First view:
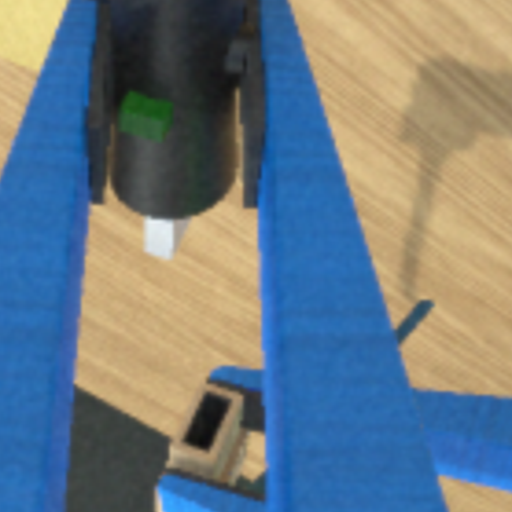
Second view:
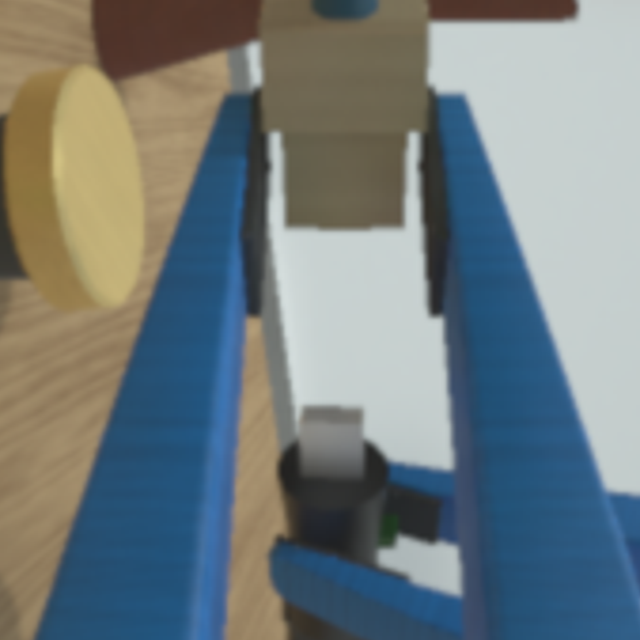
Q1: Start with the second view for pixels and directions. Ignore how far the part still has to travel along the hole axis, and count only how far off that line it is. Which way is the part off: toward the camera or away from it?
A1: Away from the camera, 7.0 mm.
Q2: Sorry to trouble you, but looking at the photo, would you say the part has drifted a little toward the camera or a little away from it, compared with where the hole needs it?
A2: away
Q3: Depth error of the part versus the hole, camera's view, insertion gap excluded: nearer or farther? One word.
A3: farther
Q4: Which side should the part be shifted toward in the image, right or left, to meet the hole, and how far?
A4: Right, 1.6 mm
